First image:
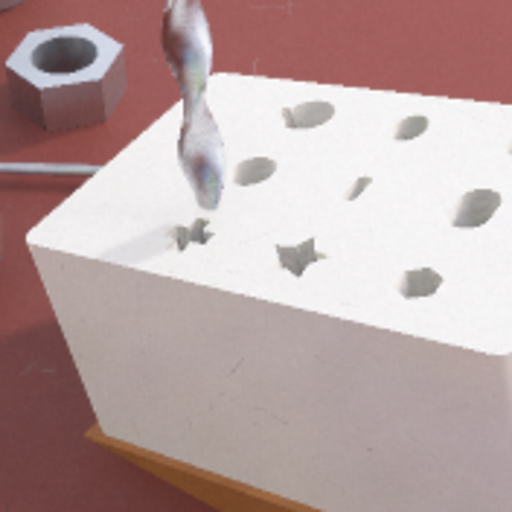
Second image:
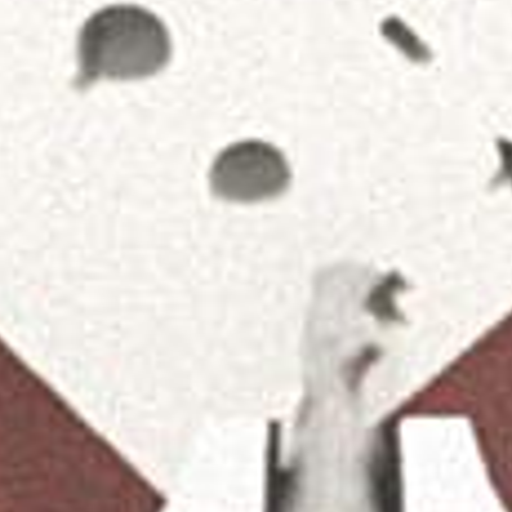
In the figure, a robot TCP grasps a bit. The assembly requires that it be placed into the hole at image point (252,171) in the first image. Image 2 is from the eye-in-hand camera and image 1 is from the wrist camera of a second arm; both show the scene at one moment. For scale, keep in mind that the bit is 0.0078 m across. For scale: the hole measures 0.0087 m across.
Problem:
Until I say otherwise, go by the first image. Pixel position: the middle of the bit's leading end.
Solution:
(207, 201)
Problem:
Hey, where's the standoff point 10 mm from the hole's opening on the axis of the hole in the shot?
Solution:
(238, 121)
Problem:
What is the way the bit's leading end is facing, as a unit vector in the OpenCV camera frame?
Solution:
[0.10, 0.92, 0.38]
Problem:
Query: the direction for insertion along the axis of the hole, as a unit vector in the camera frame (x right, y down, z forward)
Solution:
[0.22, 0.85, 0.48]
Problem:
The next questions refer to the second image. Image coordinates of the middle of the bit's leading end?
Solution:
(345, 278)
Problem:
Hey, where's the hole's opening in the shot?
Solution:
(250, 178)
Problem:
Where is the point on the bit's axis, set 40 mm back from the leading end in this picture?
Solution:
(336, 457)
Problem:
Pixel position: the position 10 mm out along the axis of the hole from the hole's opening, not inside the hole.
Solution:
(250, 225)
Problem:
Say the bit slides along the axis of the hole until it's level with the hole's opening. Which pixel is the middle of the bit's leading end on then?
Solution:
(344, 263)
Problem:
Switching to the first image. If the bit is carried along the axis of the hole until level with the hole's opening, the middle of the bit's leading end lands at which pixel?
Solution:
(211, 216)
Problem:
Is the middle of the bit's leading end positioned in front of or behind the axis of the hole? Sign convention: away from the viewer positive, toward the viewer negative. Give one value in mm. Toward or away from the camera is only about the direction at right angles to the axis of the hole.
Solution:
-10
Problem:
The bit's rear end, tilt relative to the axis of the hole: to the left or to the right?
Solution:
right
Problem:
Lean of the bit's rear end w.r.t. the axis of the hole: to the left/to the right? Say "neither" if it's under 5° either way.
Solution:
right
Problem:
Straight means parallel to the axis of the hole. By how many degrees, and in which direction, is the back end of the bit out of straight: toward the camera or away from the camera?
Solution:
5°, away from the camera
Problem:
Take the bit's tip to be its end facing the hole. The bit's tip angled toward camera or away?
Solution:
toward
